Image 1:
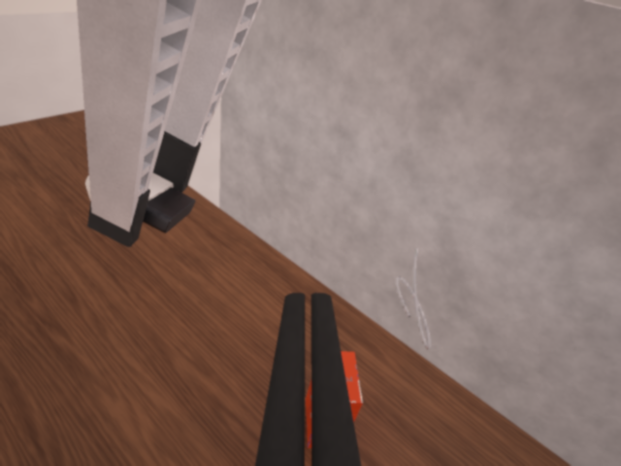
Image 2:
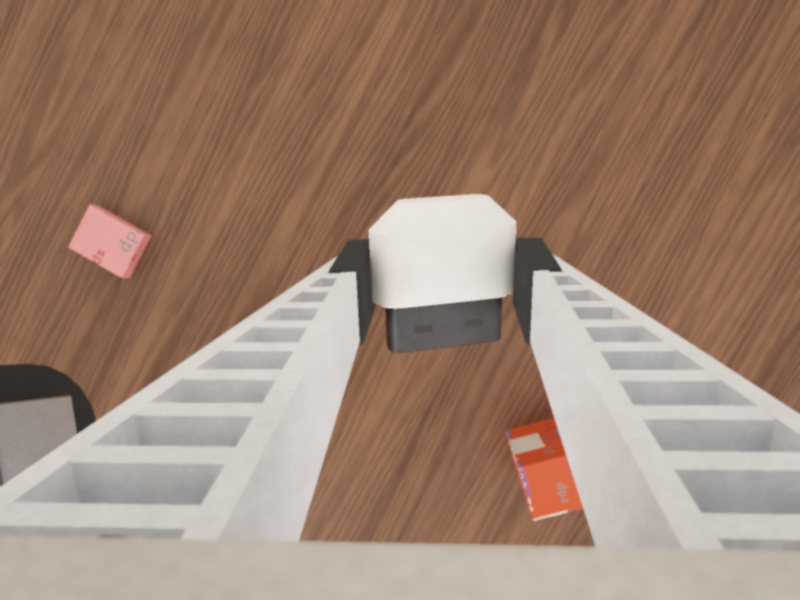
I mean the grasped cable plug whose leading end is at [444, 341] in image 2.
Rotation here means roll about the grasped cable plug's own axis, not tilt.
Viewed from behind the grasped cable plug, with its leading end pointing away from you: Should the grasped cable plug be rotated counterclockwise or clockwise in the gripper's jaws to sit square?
clockwise
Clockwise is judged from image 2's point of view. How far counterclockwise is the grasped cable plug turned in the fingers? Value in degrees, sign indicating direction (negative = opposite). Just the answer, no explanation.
+17
